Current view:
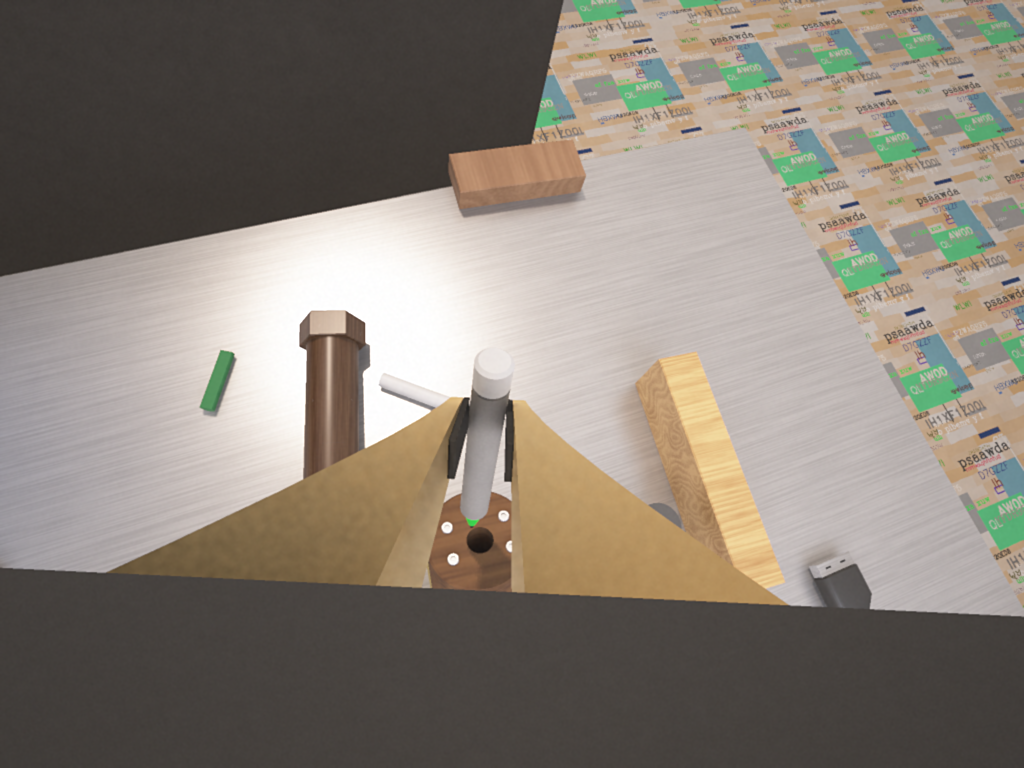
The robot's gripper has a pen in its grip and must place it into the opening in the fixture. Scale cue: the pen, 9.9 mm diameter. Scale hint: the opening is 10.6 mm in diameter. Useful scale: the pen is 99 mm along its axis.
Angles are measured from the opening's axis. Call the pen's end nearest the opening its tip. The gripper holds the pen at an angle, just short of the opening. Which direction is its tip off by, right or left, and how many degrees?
Left, 3 degrees

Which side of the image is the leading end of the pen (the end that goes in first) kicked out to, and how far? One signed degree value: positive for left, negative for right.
3°

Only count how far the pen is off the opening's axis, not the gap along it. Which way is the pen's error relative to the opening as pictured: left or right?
Left

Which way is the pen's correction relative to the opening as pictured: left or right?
Right

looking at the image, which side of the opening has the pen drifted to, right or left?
left

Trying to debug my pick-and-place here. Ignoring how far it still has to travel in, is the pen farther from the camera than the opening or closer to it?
Farther

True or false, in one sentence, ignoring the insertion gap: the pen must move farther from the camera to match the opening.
False, it must not move farther from the camera.

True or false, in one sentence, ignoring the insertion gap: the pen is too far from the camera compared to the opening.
True, it is too far from the camera.
